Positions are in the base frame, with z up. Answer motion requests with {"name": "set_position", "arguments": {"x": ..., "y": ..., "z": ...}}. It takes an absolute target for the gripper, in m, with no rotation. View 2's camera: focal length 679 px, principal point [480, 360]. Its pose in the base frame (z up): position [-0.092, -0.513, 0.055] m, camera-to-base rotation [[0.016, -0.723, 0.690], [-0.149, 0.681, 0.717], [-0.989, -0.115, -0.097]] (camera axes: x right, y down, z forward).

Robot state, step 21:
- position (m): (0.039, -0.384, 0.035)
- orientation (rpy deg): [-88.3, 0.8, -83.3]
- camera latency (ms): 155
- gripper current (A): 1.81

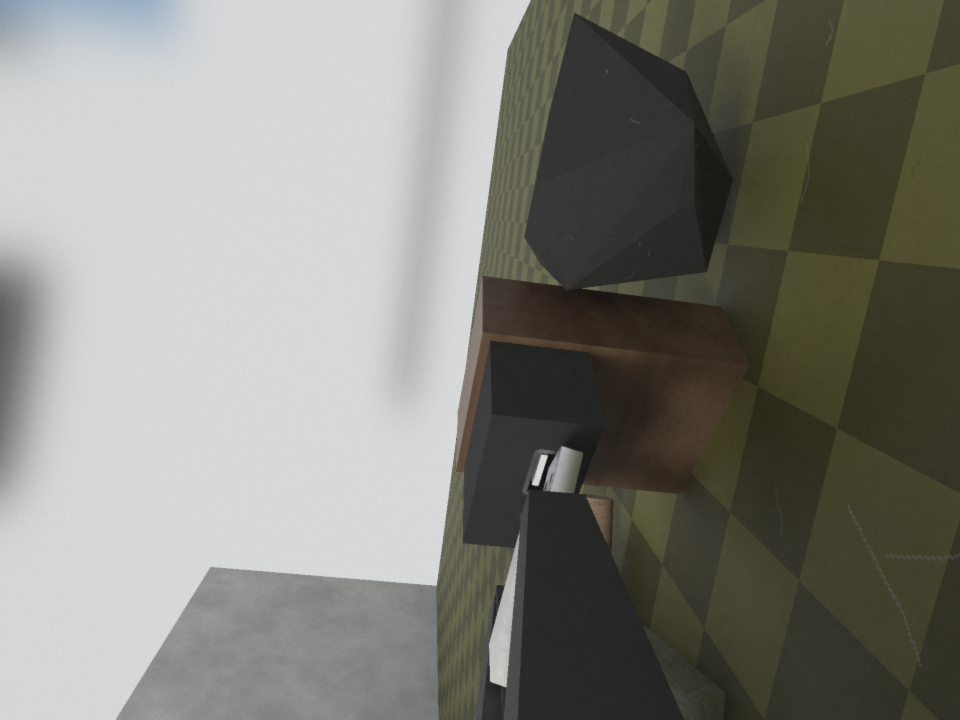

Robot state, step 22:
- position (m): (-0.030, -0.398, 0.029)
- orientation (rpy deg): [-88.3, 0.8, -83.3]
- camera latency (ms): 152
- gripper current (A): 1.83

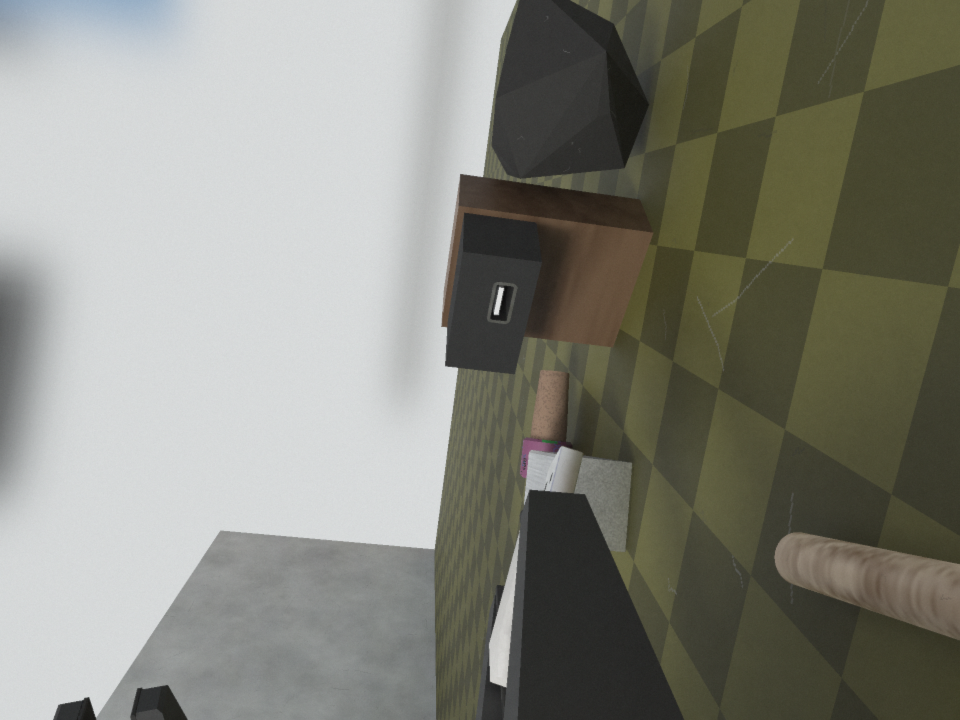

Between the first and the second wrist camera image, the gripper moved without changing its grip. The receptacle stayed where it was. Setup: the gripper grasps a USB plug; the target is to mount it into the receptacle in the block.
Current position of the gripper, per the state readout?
(-0.030, -0.398, 0.029)
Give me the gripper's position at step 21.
(0.039, -0.384, 0.035)
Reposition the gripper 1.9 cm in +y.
{"name": "set_position", "arguments": {"x": -0.030, "y": -0.379, "z": 0.029}}
